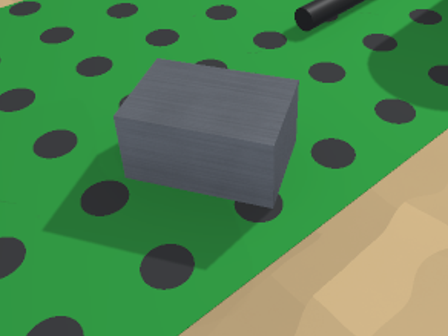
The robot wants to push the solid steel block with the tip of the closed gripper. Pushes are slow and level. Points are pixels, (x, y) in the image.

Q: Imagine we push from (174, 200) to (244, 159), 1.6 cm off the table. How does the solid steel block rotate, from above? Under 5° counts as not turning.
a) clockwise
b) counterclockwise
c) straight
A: b

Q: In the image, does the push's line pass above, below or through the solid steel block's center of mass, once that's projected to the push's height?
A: Below it

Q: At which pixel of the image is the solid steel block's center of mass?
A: (211, 129)

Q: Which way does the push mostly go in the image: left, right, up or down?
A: right
